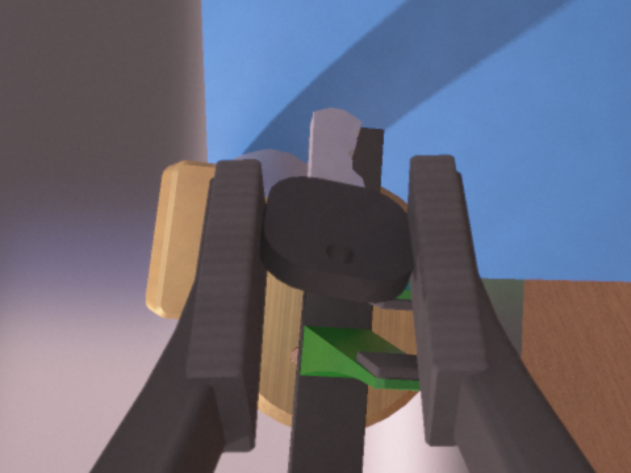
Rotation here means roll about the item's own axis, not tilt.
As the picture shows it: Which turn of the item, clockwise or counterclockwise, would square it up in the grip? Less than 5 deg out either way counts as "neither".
counterclockwise
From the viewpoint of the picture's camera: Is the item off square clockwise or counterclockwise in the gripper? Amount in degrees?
clockwise, 15 deg
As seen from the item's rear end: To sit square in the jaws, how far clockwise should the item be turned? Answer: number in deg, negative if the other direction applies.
-15
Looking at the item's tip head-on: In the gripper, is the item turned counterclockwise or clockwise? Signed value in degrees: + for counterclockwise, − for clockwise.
+15
